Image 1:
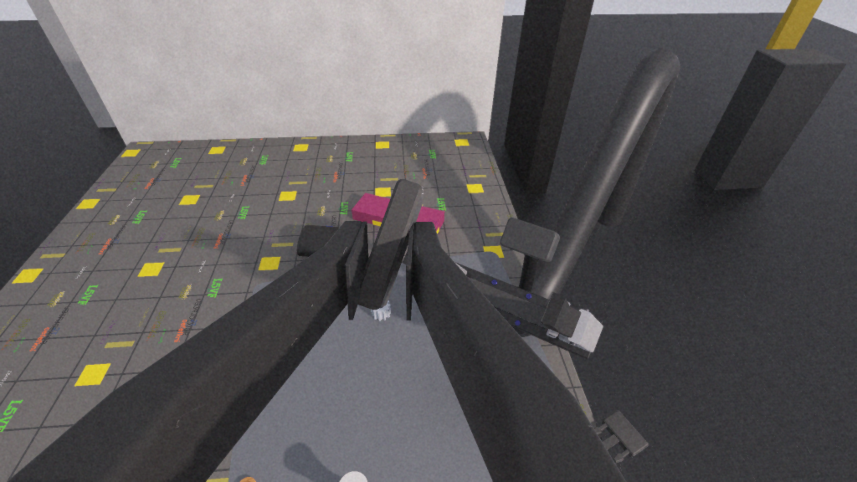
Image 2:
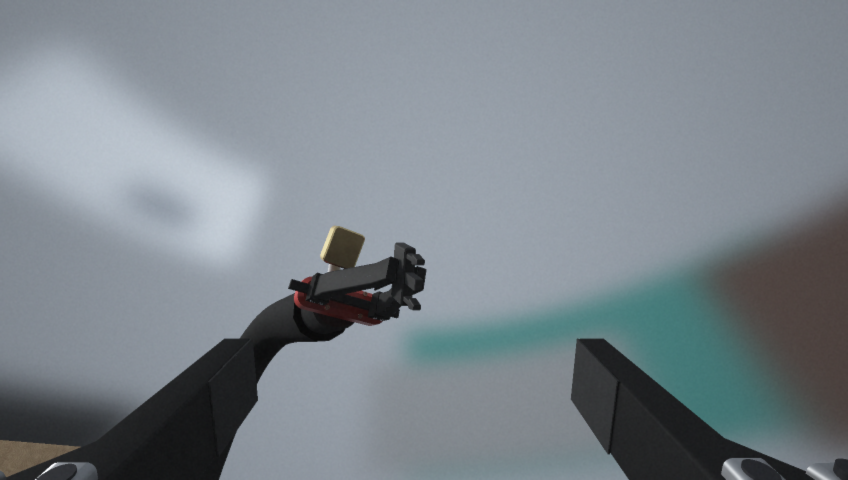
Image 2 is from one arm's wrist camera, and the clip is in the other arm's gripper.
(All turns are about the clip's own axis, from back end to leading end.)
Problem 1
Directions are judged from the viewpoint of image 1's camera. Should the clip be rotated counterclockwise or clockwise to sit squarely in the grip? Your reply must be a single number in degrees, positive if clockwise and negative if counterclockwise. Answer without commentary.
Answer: -19

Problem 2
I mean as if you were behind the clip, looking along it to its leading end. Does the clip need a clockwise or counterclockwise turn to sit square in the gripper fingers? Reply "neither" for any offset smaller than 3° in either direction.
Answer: counterclockwise
